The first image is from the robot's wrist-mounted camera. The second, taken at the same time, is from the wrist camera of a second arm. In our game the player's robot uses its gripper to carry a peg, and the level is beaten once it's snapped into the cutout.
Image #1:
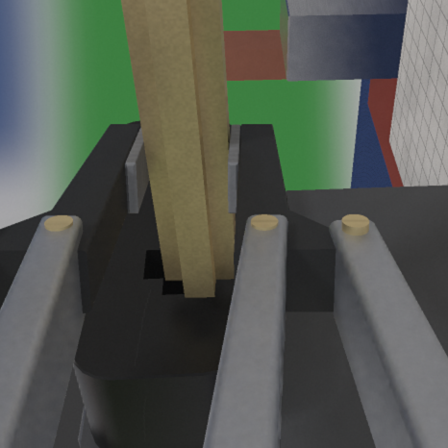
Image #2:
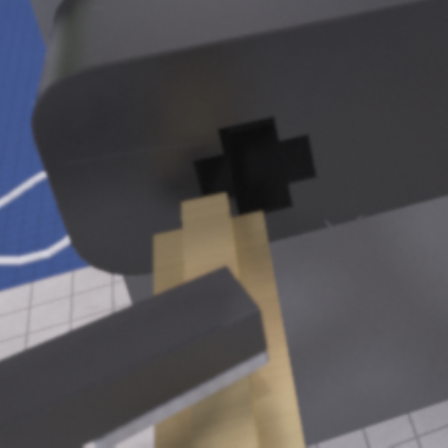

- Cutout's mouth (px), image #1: [182, 262]
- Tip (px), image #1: [202, 269]
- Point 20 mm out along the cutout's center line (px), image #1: [177, 215]
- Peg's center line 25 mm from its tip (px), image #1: [195, 204]
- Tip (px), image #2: [212, 237]
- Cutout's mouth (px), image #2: [256, 169]
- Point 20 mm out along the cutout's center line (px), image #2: [267, 232]
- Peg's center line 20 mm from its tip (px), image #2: [219, 308]
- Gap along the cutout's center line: 9.0 mm
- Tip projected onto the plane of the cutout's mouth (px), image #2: [209, 208]
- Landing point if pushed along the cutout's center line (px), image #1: [203, 290]
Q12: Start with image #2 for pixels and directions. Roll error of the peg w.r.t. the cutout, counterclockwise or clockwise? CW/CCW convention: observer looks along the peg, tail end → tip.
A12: Clockwise
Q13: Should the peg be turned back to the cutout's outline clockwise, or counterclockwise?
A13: counterclockwise
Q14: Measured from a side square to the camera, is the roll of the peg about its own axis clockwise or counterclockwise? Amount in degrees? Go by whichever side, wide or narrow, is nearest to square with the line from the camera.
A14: 4.9° counterclockwise
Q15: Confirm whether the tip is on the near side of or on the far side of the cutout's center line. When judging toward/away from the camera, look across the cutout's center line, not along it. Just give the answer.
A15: Far side
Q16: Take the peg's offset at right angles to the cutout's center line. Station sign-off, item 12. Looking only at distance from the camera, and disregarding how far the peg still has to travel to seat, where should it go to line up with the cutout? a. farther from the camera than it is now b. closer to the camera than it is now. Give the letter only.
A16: b
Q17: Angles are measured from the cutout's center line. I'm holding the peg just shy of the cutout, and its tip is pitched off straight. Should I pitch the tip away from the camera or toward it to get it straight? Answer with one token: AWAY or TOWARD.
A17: TOWARD
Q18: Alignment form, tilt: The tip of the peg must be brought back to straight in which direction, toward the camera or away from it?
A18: The tip must be brought back 1.5° toward the camera.
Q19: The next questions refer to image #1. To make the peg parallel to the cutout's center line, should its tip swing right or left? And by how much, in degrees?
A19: 1.5° left
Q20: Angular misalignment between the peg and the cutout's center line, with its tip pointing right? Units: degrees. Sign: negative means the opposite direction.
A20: 1.5
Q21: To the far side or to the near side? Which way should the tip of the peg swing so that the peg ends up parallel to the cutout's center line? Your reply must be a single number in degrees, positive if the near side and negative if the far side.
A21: -0.4
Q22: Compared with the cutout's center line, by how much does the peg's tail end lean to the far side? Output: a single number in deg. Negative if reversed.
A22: 0.4
